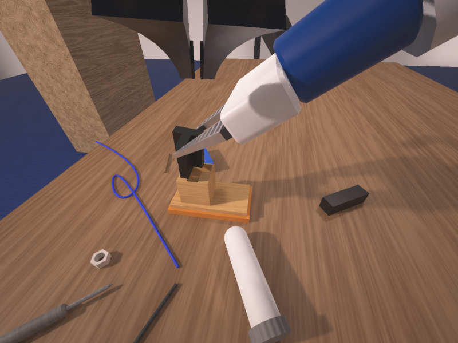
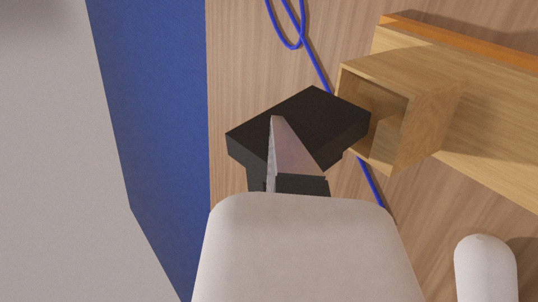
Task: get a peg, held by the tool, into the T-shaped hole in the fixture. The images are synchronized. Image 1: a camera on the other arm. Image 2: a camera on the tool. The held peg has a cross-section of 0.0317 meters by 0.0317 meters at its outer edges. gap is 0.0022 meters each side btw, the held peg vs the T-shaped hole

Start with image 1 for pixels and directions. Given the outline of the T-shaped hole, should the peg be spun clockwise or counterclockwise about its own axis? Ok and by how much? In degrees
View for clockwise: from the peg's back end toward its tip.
counterclockwise, 1.1°

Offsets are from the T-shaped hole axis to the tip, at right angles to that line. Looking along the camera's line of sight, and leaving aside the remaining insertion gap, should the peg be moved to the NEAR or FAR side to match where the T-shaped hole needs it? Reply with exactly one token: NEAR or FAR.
FAR

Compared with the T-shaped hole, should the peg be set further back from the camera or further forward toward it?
Further back

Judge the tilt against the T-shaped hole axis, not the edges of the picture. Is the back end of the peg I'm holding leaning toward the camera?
Yes.
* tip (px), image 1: [188, 168]
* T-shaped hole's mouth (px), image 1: [196, 172]
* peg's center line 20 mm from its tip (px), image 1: [187, 157]
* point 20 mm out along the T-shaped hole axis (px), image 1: [194, 159]
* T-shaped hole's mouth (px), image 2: [364, 119]
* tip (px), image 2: [337, 127]
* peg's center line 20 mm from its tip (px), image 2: [307, 147]
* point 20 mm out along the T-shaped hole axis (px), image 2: [332, 131]
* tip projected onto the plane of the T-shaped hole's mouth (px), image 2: [350, 122]
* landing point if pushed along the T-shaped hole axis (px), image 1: [189, 174]

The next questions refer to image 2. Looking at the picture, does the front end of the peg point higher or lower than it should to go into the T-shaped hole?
higher

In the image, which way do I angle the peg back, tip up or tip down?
Tip down
